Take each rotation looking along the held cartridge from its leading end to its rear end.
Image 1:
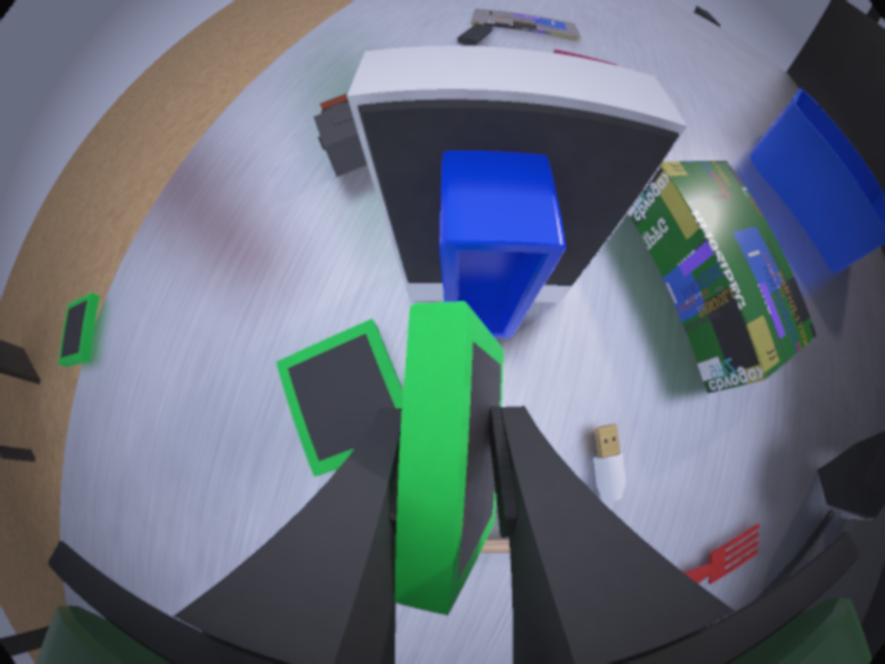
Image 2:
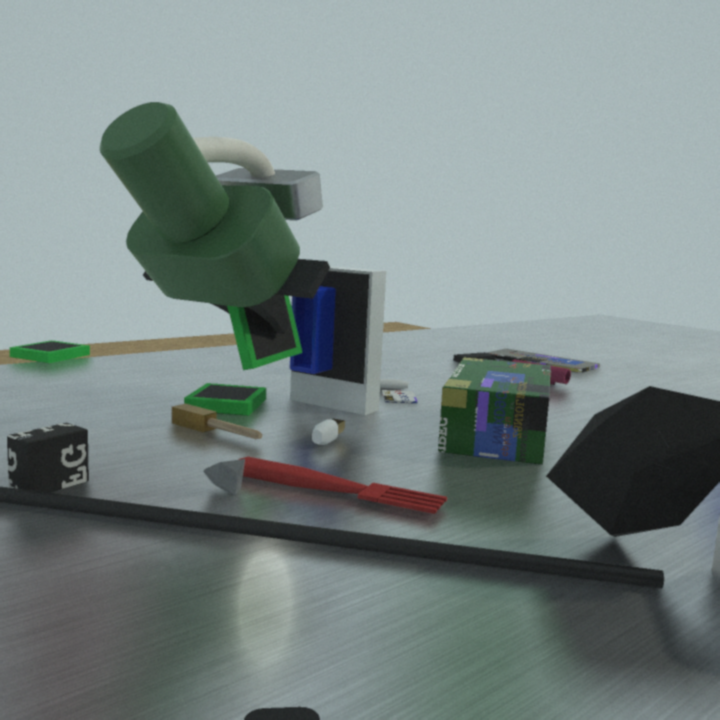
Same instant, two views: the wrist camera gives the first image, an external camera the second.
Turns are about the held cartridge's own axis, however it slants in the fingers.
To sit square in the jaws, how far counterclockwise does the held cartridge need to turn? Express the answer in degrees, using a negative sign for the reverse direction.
15
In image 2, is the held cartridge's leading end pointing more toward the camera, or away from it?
away
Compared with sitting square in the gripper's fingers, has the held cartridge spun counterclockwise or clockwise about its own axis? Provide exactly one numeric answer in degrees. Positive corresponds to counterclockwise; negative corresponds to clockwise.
-15
